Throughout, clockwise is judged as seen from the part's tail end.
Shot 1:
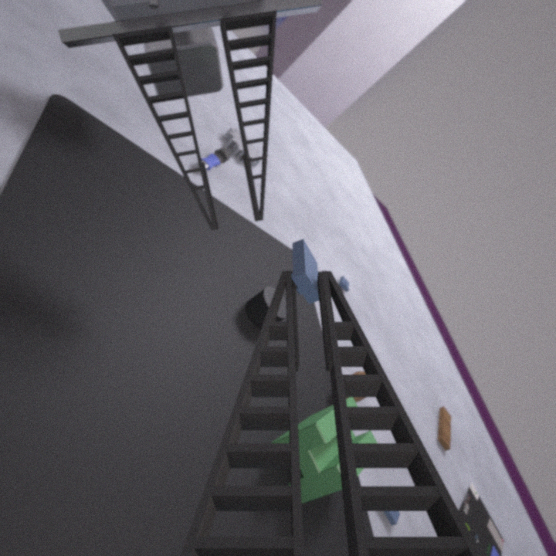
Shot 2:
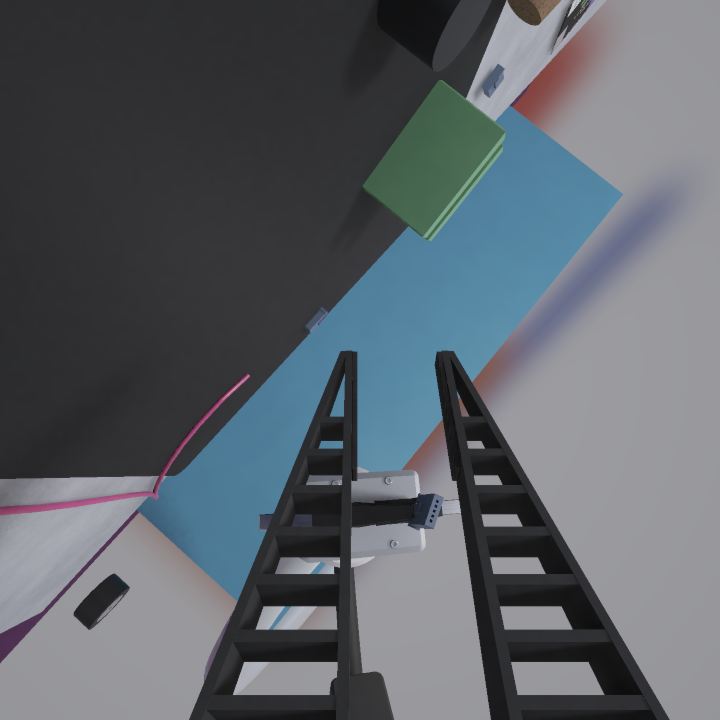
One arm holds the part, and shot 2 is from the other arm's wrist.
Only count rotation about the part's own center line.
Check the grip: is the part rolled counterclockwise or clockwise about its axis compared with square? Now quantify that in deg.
counterclockwise, 26.5 degrees
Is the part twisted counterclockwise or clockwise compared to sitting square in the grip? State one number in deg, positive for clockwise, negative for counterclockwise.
-26.5
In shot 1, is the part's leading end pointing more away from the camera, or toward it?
away
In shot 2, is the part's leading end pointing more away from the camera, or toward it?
toward
